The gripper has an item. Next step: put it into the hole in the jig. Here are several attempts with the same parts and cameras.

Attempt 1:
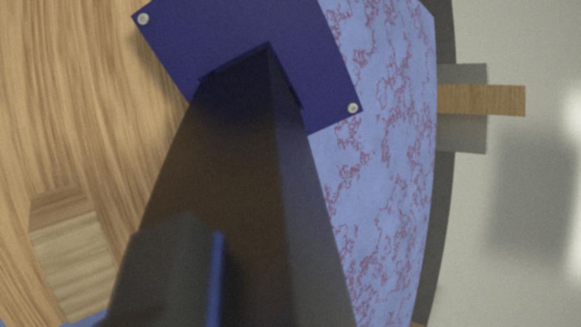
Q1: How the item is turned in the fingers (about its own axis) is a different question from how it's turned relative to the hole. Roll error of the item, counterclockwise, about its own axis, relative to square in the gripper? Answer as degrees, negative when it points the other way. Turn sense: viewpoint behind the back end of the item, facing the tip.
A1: 0.0

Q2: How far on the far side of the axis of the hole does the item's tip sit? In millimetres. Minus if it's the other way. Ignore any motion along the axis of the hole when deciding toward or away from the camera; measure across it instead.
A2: 0

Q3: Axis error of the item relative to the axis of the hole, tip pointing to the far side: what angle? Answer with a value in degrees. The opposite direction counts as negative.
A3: 0.0

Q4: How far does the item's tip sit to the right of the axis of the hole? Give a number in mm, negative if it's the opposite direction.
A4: 0

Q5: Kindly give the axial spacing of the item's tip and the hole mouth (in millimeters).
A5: 3 mm

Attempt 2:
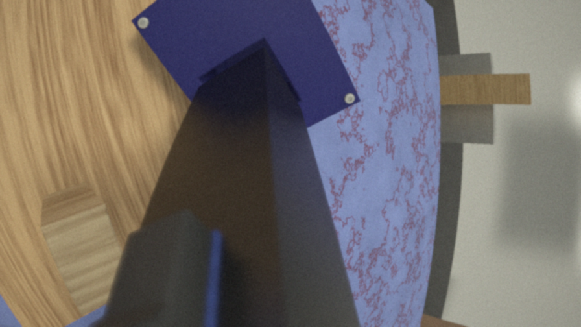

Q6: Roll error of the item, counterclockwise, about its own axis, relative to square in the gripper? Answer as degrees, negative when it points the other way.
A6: +2.9

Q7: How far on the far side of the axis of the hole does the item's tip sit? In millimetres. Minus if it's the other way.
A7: 0

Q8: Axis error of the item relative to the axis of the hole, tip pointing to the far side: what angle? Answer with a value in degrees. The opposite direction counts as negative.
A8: 0.0

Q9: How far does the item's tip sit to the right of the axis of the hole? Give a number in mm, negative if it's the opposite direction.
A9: +1

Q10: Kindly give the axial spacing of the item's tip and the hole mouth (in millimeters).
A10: 9 mm
